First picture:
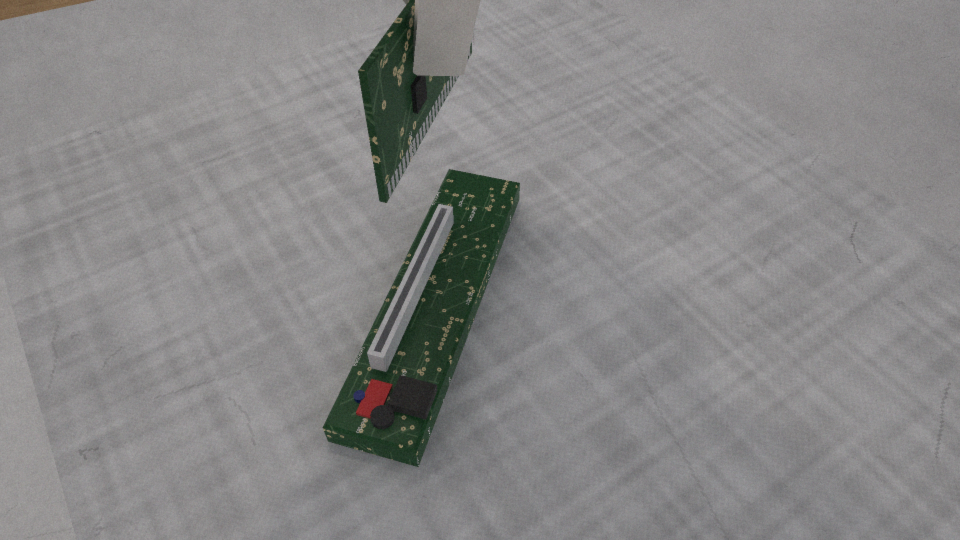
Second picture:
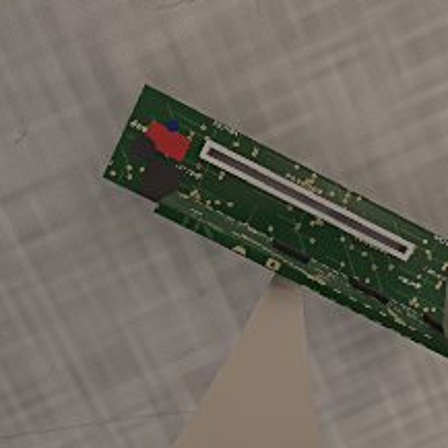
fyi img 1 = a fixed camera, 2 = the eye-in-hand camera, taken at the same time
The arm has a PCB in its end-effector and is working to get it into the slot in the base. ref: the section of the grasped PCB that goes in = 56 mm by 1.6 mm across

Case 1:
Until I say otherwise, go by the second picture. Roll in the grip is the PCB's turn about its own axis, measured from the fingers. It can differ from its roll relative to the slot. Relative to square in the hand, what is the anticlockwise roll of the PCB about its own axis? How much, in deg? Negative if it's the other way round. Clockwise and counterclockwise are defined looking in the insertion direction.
-26
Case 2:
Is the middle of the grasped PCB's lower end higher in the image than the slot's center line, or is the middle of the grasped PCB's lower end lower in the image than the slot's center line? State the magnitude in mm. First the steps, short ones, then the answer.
Leading end at (320, 268), slot at (310, 202)
Gap along the axis ≈ 57.7 mm
Pushed straight in, it lands at (292, 235)
Its miss has a component of 32.6 px toward the bottom of the picture
Scale that way ≈ 3.95 px/mm
Offset = 32.6 / 3.95 = 8.3 mm
Answer: Lower, 8.3 mm
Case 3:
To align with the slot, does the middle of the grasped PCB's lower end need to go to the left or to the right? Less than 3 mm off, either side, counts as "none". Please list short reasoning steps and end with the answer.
Leading end at (320, 268), slot at (310, 202)
Gap along the axis ≈ 57.7 mm
Pushed straight in, it lands at (292, 235)
Its miss has a component of 17.3 px to the left
Scale that way ≈ 3.92 px/mm
Offset = 17.3 / 3.92 = 4.4 mm
Answer: Right
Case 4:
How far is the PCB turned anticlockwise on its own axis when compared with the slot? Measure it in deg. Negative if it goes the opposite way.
-1
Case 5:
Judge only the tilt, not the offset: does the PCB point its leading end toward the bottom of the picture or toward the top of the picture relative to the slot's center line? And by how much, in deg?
0°
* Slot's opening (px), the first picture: (413, 273)
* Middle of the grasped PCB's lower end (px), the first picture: (430, 120)
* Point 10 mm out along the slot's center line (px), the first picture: (410, 251)
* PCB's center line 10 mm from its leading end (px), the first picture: (427, 82)
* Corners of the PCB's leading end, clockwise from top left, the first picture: (464, 54), (470, 55), (388, 201), (381, 199)
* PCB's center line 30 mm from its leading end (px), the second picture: (348, 301)
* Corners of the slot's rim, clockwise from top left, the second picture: (211, 147), (406, 246), (403, 253), (208, 155)
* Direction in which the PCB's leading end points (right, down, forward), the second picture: [-0.11, -0.19, 0.98]
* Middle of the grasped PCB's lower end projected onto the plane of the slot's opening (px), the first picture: (443, 281)
